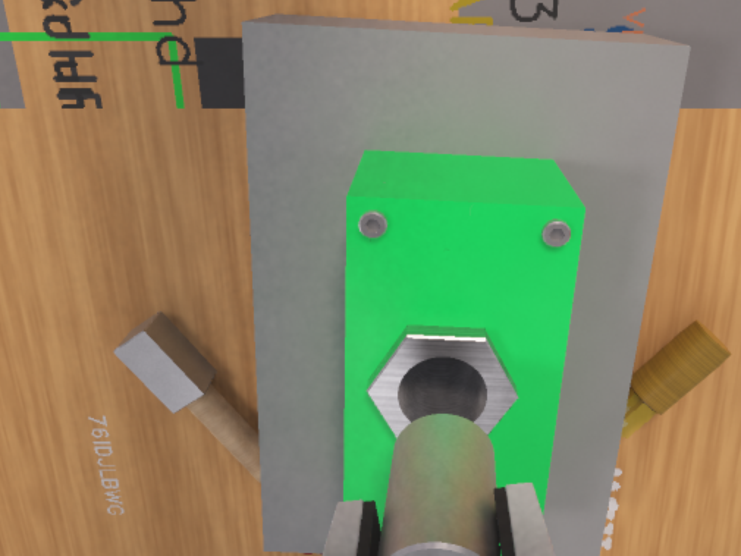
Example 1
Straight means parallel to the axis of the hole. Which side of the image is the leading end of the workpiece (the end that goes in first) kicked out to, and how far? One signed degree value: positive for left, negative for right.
-3°
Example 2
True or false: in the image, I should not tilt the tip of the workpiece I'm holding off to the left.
False
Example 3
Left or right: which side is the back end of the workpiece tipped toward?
Left
